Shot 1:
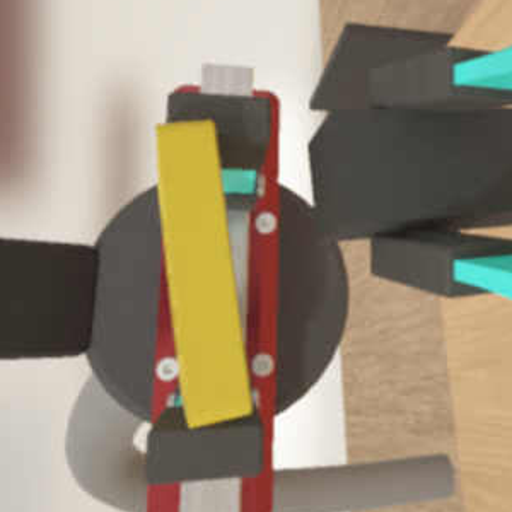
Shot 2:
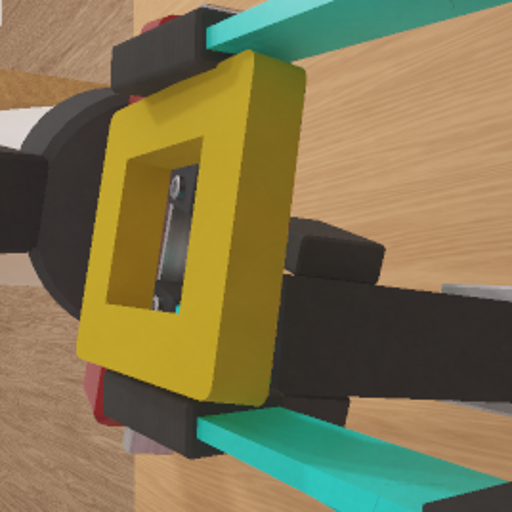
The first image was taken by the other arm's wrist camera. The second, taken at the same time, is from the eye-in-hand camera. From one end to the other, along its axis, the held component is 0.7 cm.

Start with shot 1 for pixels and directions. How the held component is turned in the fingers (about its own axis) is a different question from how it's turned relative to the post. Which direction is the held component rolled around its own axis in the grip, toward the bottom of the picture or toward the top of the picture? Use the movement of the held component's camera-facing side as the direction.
up
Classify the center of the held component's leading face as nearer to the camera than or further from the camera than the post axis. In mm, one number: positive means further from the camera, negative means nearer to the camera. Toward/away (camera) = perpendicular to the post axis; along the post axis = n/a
6.8
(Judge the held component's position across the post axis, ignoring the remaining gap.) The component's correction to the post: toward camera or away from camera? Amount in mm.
Toward camera, 6.8 mm.
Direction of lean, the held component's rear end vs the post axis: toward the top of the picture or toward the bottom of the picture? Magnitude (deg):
down, 3 degrees
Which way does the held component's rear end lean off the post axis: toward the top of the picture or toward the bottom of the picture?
down
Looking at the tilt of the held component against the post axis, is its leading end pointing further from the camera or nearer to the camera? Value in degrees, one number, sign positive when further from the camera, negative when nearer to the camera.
0
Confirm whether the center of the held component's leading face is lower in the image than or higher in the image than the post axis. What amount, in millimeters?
lower, 12.6 mm
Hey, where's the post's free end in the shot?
(323,180)
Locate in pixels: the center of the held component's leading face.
(220,274)
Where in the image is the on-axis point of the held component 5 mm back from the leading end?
(185,280)
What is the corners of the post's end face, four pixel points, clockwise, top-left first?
(330,109), (344,224), (317,243), (306,144)
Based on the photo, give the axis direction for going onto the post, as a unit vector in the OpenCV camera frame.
[0.93, -0.05, 0.36]
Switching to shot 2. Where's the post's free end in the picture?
(247,328)
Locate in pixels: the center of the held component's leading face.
(198,237)
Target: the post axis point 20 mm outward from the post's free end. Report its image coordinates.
(123,318)
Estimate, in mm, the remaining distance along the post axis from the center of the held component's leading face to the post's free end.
14.8 mm
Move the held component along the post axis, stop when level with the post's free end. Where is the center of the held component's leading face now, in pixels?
(292,250)
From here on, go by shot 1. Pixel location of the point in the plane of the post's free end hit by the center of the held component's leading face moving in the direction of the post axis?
(318,264)
